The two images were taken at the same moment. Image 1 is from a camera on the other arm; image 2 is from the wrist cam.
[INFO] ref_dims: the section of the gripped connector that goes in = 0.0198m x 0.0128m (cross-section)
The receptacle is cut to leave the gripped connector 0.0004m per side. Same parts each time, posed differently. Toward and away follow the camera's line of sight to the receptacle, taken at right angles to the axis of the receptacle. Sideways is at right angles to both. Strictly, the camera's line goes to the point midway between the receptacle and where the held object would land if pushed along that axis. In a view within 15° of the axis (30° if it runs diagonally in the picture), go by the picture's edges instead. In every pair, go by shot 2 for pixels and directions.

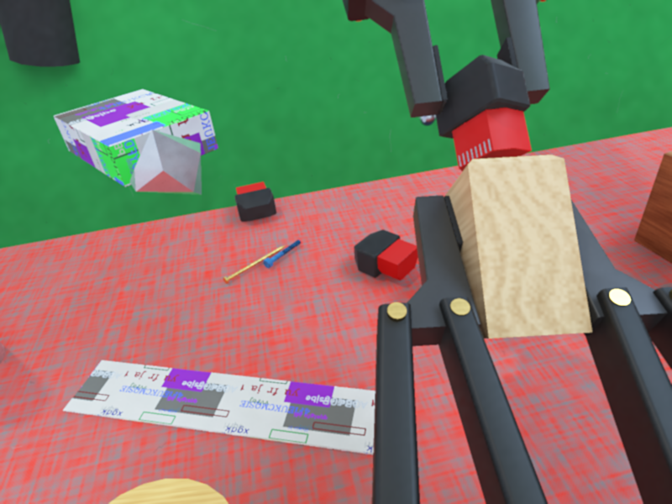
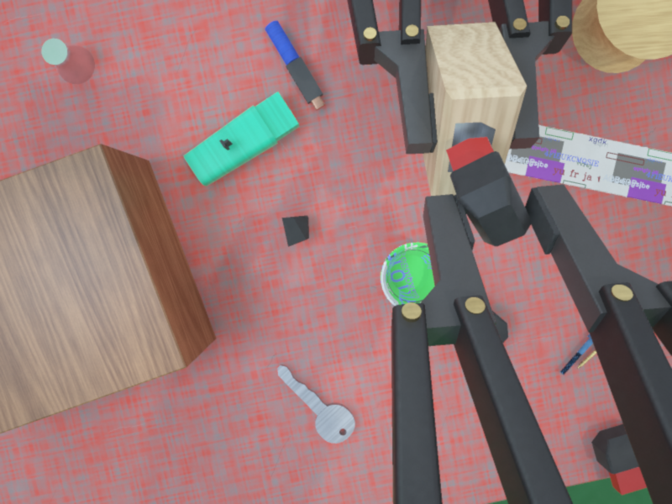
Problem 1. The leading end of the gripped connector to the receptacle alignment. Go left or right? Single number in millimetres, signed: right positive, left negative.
0.0
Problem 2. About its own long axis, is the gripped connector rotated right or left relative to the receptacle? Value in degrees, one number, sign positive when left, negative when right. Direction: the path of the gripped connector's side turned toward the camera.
29.9
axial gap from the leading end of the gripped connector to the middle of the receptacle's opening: 6.2 mm

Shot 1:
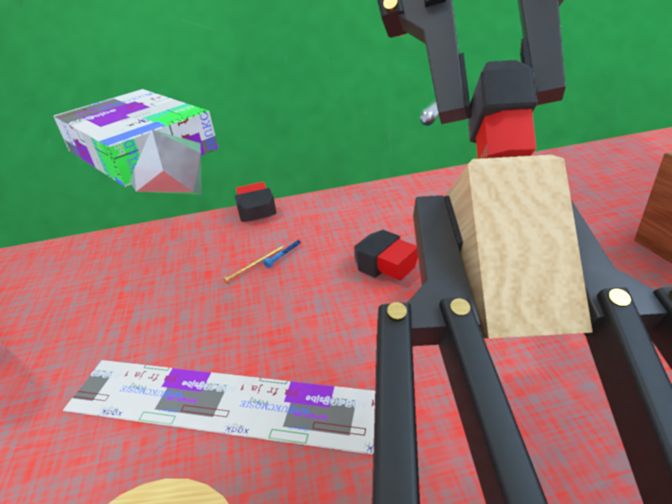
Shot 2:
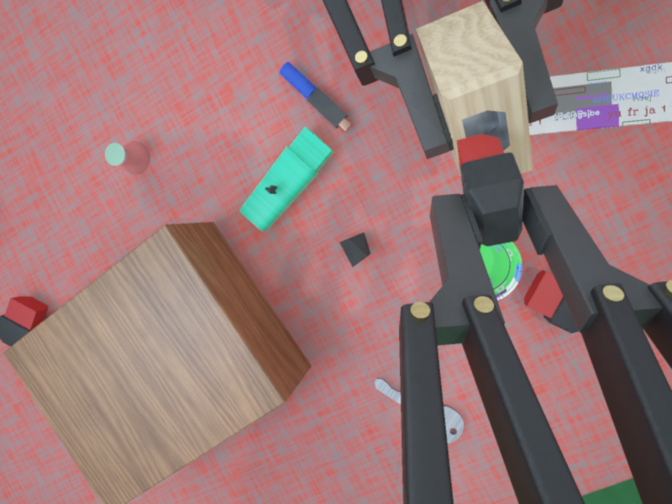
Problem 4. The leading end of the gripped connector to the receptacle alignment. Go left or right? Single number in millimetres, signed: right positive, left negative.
5.1
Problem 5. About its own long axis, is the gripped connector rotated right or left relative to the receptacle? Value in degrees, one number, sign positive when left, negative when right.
-5.4
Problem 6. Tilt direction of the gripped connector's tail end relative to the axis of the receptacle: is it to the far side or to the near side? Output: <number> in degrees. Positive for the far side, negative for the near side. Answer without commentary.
1.0
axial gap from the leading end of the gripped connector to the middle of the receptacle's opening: 6.2 mm

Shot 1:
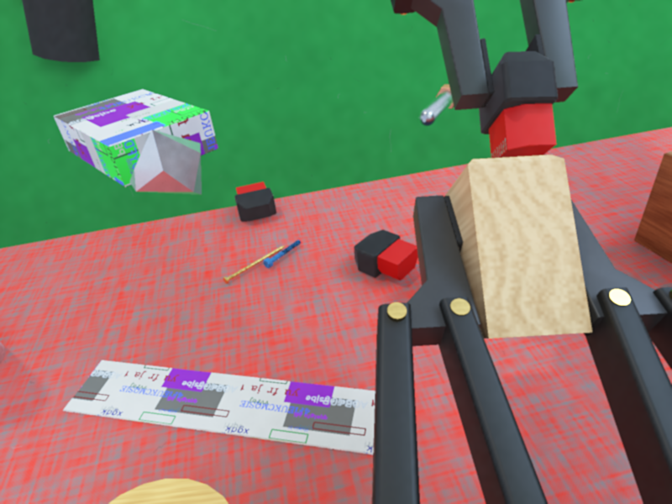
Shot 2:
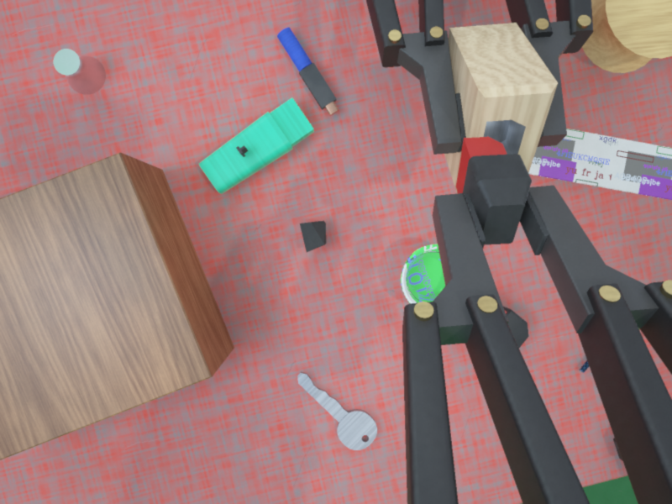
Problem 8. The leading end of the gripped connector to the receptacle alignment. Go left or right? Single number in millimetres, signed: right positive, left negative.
8.4
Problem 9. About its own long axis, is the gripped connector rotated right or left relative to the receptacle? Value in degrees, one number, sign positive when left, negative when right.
0.0
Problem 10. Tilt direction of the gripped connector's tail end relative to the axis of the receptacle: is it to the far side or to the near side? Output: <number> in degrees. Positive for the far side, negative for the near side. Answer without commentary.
-2.3
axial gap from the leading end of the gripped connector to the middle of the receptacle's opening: 7.1 mm
